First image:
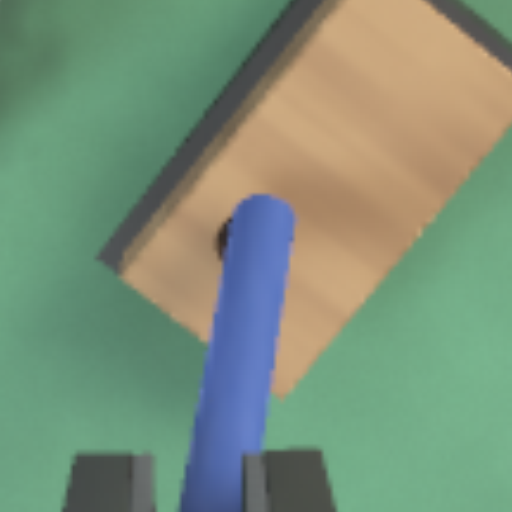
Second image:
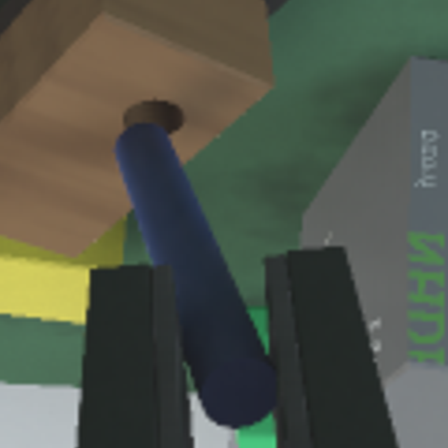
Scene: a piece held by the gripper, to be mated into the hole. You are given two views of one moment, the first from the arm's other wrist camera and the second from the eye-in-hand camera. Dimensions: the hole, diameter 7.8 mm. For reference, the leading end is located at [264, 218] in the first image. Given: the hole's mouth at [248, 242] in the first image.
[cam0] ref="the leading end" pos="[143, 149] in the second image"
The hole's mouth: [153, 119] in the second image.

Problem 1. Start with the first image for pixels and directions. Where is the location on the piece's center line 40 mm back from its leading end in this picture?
[218, 490]
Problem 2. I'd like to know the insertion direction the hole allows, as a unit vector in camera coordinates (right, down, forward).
[-0.01, -0.24, 0.97]
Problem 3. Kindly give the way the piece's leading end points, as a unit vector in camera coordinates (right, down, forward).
[0.14, -0.71, 0.68]
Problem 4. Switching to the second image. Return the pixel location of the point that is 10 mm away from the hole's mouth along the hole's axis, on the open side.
[157, 186]
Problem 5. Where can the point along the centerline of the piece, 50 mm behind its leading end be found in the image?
[220, 342]
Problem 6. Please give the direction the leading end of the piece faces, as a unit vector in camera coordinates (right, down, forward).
[-0.22, -0.48, 0.85]
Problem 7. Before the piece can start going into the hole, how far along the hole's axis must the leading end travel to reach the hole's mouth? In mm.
2 mm
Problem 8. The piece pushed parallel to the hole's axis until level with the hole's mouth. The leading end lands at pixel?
[142, 136]
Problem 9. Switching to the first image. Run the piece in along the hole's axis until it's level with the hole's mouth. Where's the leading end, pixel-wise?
[263, 214]
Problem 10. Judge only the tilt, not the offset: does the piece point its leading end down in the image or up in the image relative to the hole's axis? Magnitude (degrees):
up, 32°
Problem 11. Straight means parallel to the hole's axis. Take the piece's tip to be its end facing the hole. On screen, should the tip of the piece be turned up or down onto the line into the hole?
down
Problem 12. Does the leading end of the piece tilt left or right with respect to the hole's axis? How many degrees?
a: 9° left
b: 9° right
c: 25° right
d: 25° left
b
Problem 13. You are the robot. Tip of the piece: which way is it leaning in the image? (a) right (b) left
a
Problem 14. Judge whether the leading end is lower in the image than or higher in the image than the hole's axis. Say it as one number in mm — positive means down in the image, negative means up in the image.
-3
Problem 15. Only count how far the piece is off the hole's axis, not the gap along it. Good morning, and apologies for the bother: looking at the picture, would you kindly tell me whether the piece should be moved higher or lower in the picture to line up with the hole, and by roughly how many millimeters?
Lower, by 3 mm
